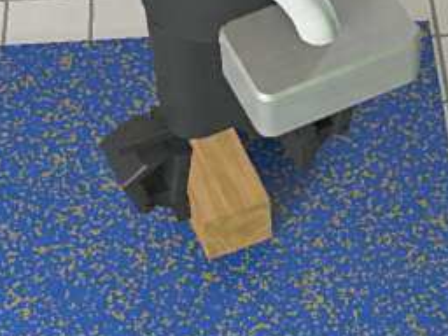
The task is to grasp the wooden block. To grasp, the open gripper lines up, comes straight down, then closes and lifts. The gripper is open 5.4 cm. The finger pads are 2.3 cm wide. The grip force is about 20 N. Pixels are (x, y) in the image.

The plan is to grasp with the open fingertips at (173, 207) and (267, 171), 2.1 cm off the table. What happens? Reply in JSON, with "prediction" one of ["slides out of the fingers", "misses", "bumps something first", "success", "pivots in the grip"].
{"prediction": "success"}
